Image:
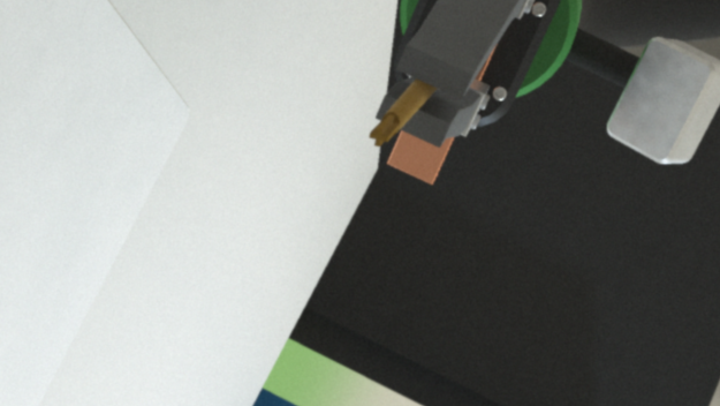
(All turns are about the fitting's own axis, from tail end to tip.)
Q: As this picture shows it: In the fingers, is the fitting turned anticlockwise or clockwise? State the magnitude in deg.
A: 13° anticlockwise
